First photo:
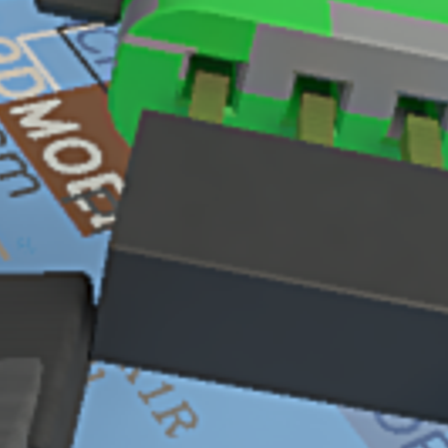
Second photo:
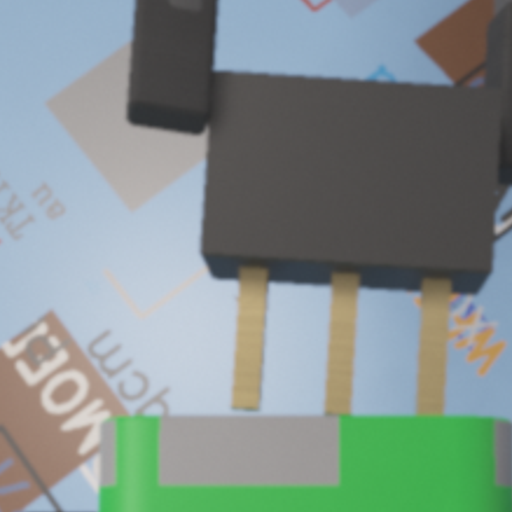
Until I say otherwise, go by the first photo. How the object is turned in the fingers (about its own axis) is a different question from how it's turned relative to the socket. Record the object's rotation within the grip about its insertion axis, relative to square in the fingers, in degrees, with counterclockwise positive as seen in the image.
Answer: -14.9°

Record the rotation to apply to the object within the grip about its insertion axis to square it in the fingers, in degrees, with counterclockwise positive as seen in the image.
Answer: +14.9°

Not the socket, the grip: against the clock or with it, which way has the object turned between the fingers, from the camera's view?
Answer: with

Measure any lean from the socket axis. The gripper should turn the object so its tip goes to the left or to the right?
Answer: So the tip goes to the left.
